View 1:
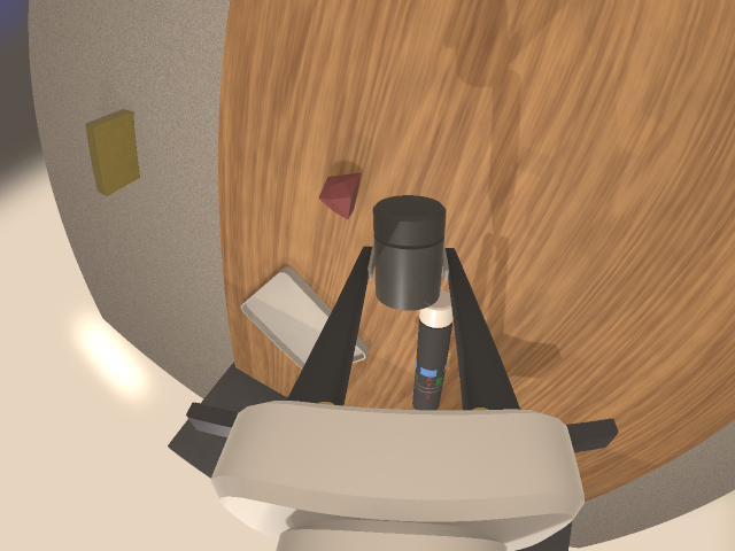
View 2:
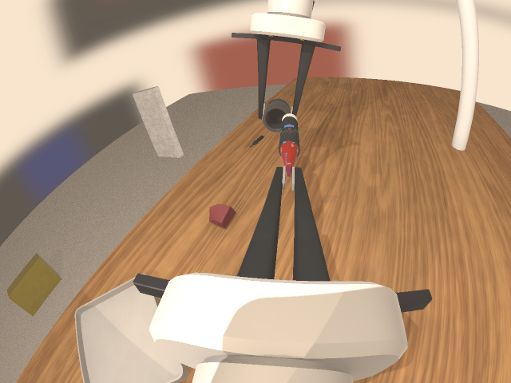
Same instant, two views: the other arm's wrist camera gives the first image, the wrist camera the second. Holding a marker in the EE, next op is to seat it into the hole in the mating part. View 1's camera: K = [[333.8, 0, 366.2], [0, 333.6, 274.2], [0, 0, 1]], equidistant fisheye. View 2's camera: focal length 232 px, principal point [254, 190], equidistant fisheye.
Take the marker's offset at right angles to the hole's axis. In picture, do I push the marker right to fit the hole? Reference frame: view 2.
No
